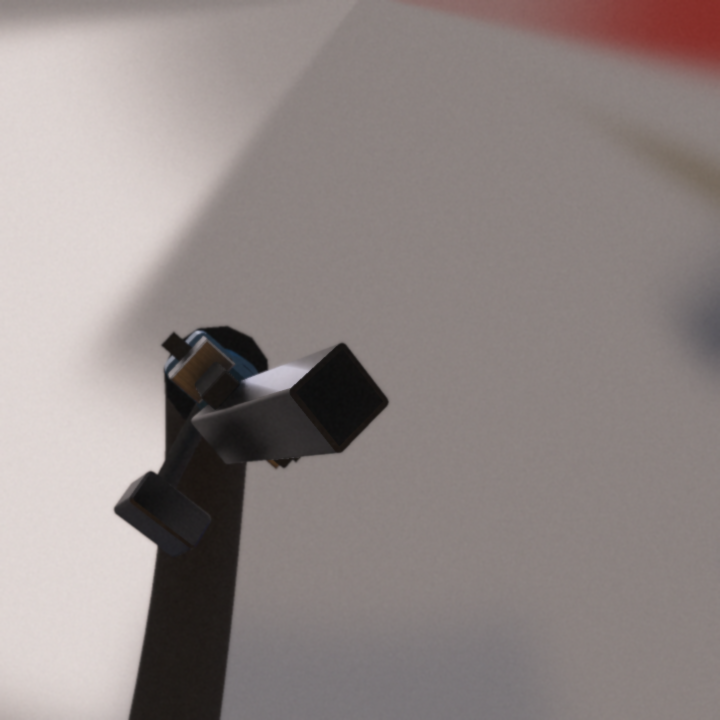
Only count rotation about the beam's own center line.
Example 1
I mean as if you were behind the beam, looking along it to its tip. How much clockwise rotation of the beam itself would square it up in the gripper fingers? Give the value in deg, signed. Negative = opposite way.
10
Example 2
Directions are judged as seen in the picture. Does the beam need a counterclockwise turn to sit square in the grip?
Yes
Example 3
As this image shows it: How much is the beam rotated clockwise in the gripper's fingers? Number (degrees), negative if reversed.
10
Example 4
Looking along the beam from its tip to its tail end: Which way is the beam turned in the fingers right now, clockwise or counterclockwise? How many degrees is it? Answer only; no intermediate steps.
10 degrees clockwise
